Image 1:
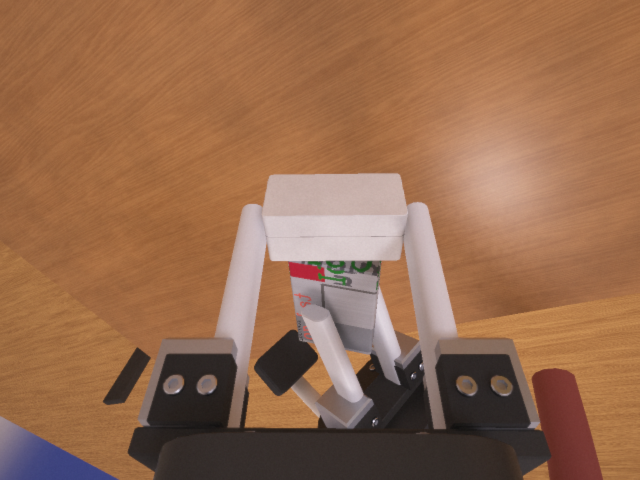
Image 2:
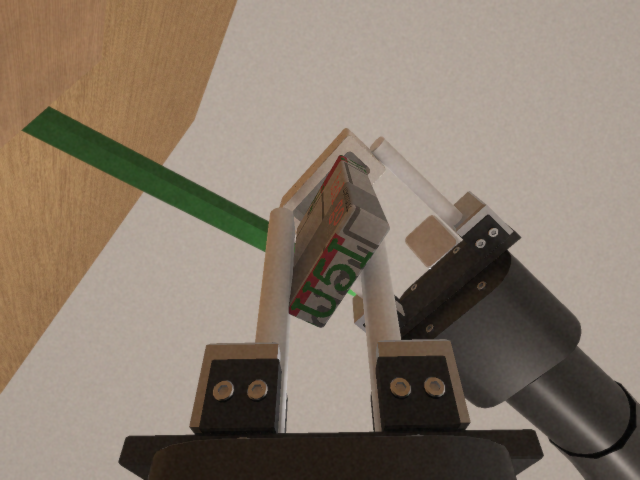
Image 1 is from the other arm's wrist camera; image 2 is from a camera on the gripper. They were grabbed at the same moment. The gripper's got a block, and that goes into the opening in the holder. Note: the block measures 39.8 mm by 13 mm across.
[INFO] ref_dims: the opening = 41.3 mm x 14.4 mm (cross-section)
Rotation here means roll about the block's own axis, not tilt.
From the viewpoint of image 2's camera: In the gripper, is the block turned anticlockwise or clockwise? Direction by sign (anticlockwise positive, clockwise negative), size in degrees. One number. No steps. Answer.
-30.3
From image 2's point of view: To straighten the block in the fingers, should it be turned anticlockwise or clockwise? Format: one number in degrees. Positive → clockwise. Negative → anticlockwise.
-30.3
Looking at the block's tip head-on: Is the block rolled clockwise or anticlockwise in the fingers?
Anticlockwise
